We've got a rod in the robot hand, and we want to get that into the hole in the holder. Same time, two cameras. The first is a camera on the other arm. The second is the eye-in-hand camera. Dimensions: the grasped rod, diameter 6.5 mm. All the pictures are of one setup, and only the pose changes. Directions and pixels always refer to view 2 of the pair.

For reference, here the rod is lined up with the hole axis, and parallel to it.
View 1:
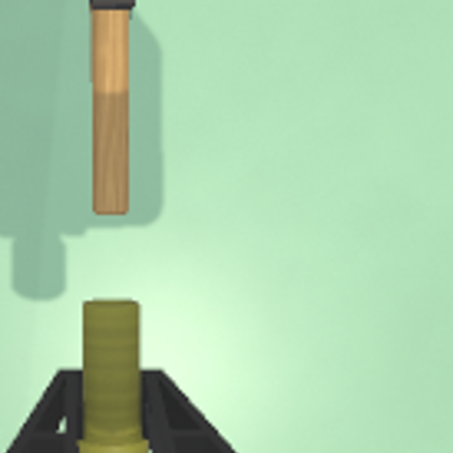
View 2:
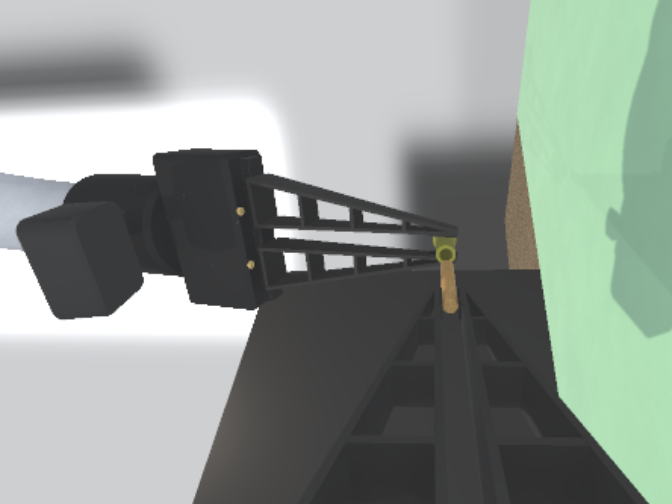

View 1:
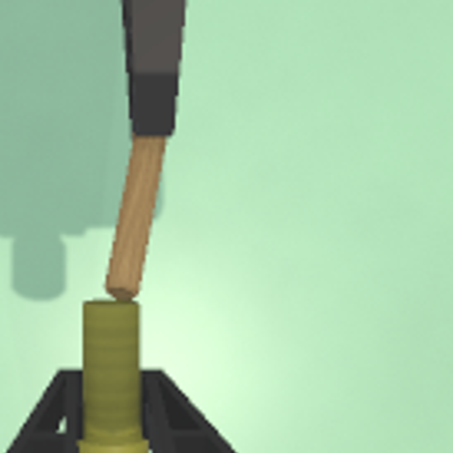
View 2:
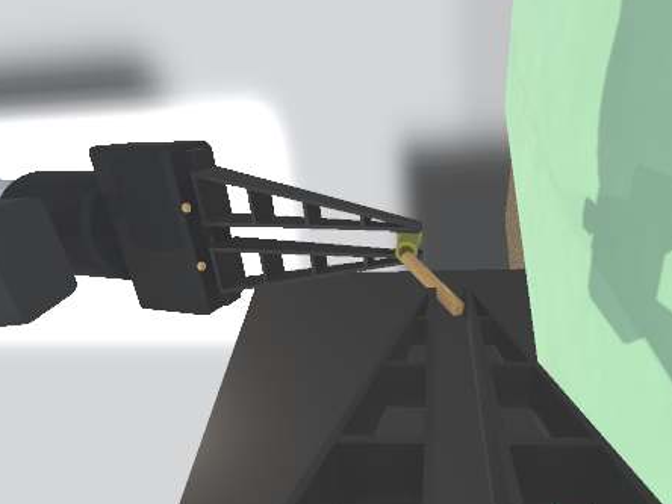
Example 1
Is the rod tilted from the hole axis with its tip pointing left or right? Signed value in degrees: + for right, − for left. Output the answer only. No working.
-33
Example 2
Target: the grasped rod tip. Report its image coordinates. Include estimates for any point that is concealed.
(406, 257)
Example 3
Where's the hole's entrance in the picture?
(406, 252)

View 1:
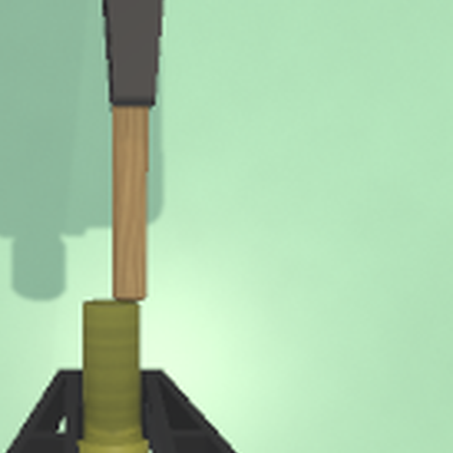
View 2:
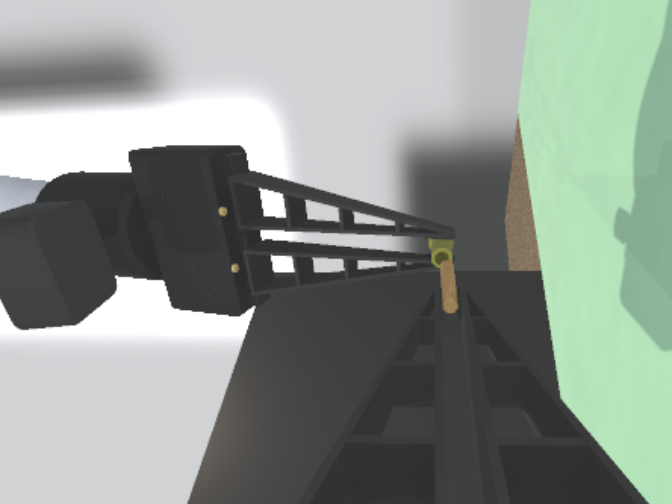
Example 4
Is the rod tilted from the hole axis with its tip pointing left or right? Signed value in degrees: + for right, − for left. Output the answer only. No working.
0
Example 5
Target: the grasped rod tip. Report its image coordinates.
(446, 265)
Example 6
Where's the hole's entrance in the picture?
(441, 258)

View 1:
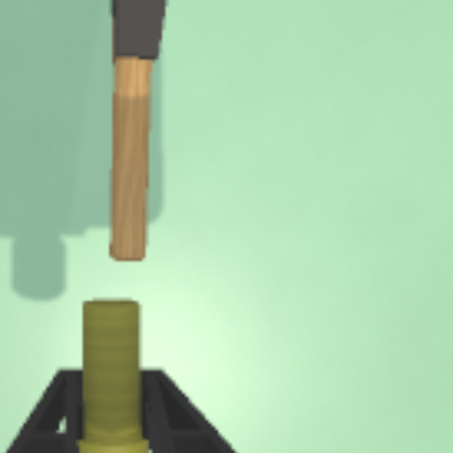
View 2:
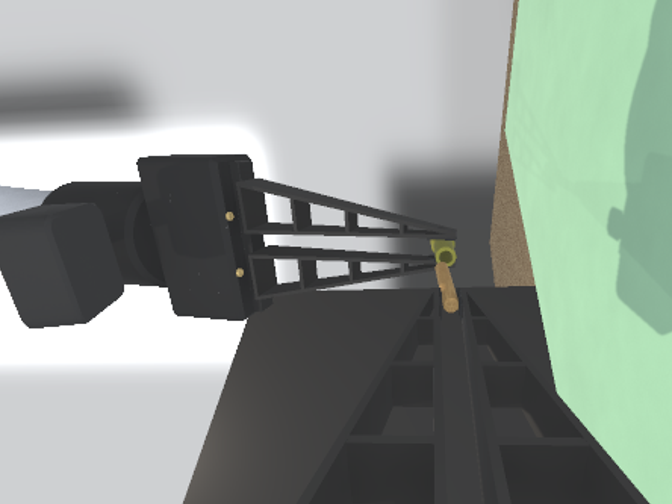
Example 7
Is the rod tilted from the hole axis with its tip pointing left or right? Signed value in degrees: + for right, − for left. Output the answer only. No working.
-1
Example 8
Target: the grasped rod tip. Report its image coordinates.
(441, 267)
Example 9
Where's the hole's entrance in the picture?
(445, 257)

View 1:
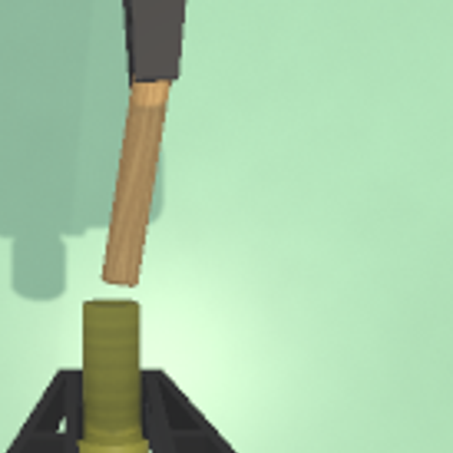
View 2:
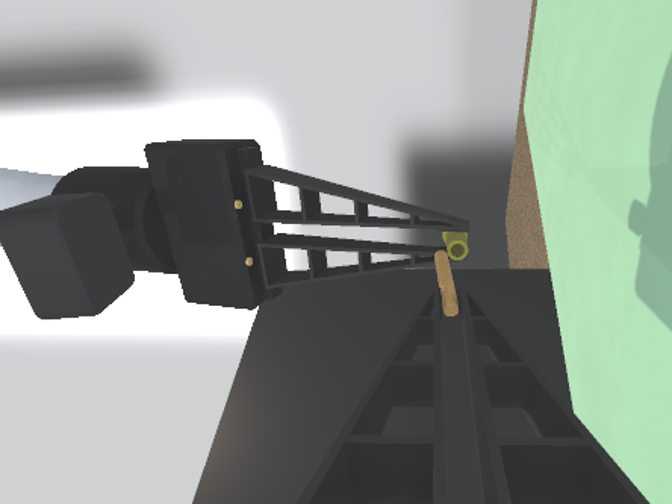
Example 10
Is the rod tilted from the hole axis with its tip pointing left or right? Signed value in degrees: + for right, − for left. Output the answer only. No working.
-3
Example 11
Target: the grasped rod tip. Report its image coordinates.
(440, 255)
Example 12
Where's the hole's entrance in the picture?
(457, 250)

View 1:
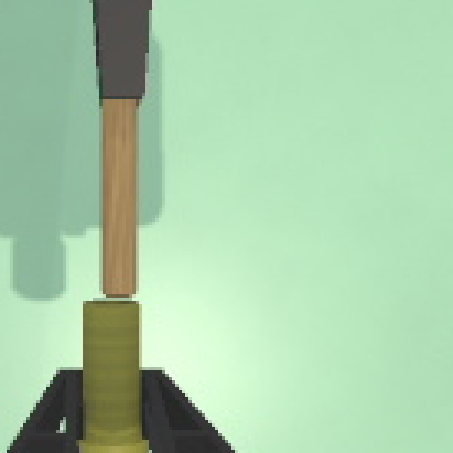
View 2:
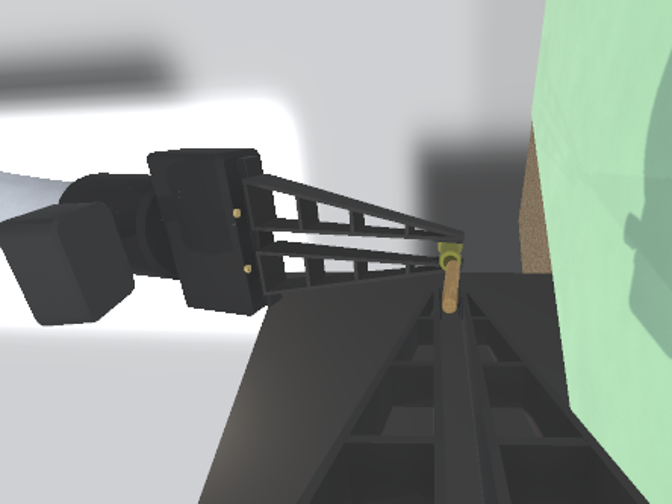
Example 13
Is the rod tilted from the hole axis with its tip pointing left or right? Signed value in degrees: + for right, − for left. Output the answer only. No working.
3
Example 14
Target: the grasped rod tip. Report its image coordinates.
(453, 265)
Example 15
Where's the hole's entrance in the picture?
(450, 262)
